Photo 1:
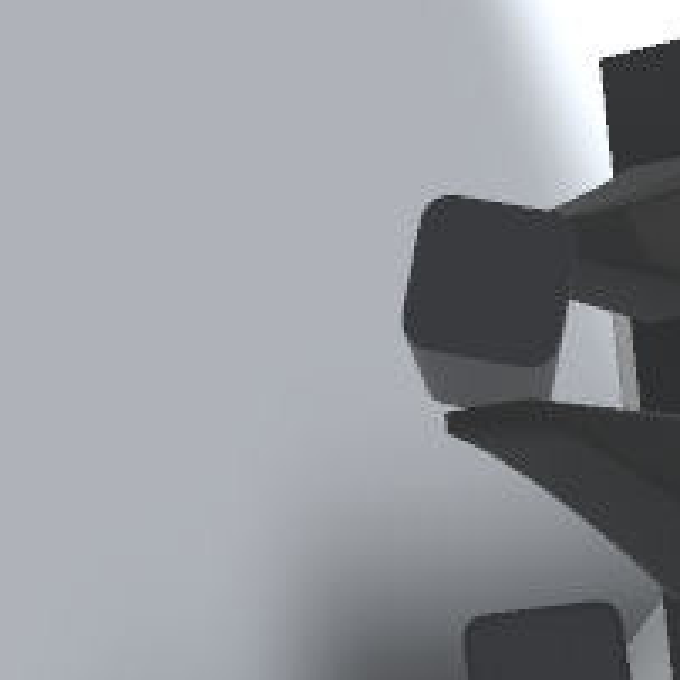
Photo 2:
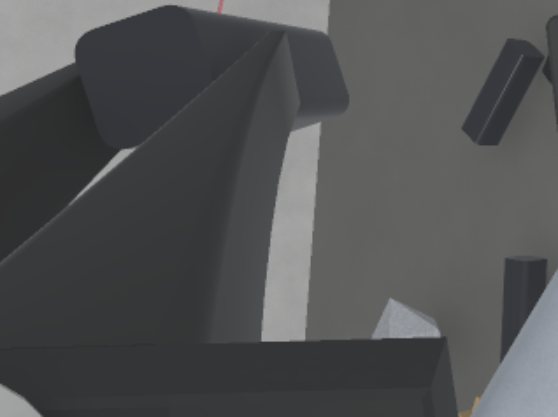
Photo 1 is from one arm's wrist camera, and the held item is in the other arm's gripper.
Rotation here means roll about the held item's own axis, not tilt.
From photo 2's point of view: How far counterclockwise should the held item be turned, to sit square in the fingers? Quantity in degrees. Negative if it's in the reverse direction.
-16.7
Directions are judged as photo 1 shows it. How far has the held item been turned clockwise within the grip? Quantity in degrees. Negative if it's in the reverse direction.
16.7
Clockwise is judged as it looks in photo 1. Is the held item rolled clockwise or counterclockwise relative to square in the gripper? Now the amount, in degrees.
Clockwise, 16.7°
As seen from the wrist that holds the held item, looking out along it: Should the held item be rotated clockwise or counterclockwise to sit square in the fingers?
Clockwise
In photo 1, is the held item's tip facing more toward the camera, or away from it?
Toward
